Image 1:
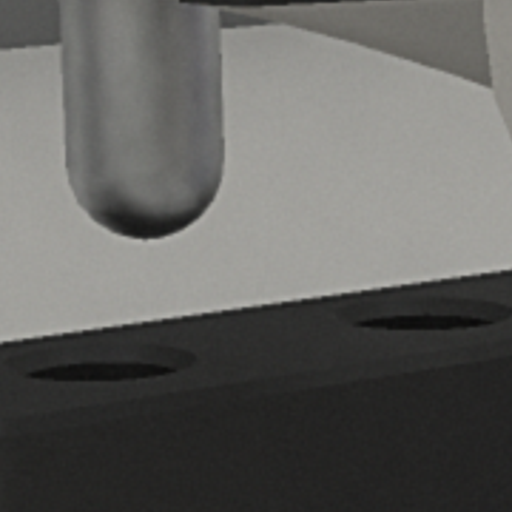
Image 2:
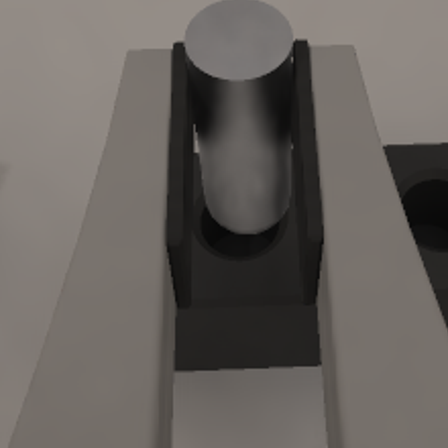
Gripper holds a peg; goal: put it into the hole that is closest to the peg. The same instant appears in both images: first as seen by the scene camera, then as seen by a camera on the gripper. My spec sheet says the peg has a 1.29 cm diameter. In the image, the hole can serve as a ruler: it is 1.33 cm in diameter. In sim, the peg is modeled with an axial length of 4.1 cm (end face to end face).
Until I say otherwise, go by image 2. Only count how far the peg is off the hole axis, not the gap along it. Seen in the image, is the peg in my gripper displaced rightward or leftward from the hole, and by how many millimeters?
Rightward, 2 mm
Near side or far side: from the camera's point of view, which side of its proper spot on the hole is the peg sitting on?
Near side
